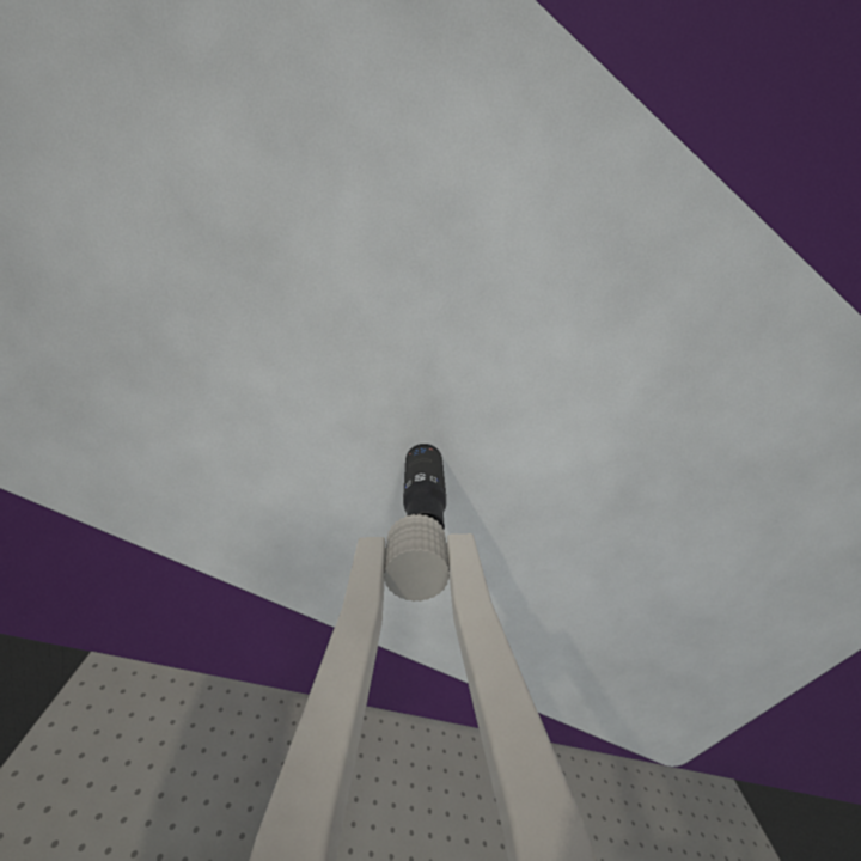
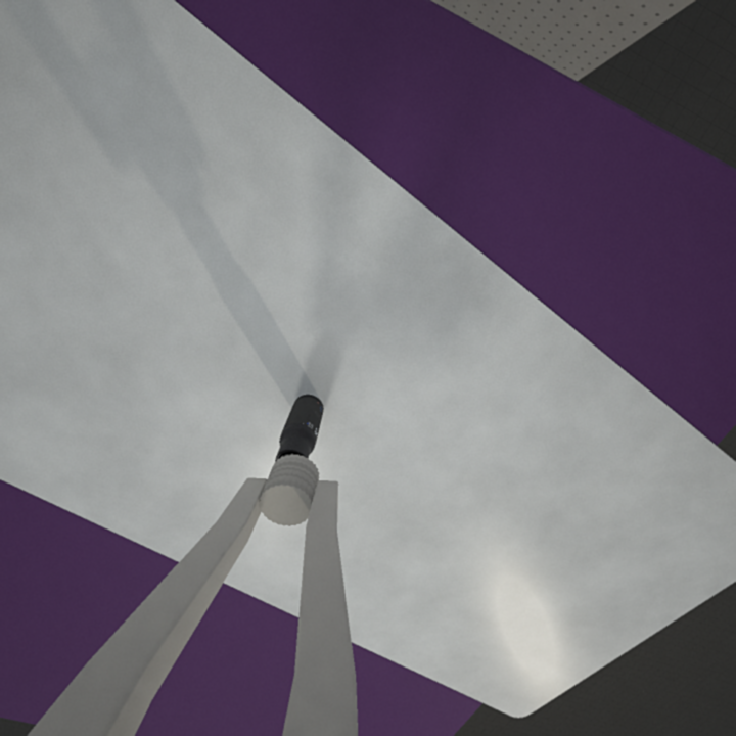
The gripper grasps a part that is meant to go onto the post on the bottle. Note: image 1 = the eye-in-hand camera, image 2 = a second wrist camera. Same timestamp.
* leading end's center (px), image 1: [416, 539]
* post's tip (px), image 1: [425, 528]
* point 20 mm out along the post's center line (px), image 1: [426, 563]
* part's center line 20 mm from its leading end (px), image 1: [417, 575]
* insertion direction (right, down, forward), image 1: [-0.03, -0.43, 0.90]
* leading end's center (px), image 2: [295, 474]
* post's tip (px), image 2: [290, 462]
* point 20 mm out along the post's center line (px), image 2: [281, 490]
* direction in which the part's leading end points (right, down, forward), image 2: [0.02, -0.40, 0.92]
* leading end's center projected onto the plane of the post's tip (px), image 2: [298, 464]
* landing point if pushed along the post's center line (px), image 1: [416, 526]
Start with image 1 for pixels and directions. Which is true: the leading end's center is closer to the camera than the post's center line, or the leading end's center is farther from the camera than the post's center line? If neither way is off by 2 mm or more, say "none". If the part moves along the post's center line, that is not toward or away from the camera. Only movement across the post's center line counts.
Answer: none
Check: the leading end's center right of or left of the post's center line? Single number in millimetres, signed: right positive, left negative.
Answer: -3.7
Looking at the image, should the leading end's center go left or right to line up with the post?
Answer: right
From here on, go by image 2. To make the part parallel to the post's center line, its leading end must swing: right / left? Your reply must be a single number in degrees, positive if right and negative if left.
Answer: -0.3
